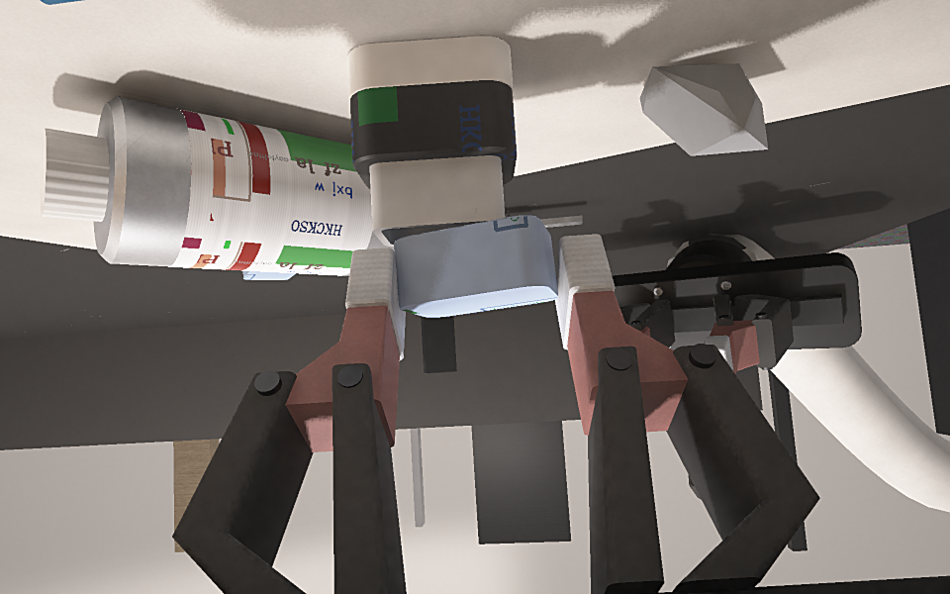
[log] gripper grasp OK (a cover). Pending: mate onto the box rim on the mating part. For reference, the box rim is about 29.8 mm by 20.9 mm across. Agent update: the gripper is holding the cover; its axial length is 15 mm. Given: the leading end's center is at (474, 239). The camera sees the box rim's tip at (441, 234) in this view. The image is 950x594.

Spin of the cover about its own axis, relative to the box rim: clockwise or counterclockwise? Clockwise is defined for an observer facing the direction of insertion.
counterclockwise
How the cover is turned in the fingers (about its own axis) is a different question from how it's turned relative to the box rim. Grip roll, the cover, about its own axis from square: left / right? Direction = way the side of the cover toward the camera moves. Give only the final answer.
left
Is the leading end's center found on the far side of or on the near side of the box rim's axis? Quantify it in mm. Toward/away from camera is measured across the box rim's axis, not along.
0.5 mm to the near side
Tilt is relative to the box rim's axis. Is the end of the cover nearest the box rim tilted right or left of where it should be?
left
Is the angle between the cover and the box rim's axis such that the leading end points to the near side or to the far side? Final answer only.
far side
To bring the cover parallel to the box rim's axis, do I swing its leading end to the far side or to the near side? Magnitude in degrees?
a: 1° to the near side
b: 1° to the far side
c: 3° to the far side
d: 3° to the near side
d
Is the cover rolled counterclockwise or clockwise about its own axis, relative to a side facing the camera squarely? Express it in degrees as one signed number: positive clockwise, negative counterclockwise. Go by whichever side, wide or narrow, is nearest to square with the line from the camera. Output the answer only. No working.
-14
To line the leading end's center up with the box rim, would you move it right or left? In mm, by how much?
7.7 mm left
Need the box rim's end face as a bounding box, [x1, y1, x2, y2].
[369, 219, 505, 247]
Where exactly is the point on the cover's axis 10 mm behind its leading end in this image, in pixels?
(478, 280)
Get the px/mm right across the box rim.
4.2
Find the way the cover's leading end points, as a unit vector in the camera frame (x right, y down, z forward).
[-0.11, -0.98, 0.16]
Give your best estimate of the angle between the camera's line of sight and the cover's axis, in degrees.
75
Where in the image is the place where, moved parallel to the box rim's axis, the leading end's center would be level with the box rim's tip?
(473, 232)
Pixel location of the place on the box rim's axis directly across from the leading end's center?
(441, 241)
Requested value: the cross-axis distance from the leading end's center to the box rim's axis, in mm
7.7
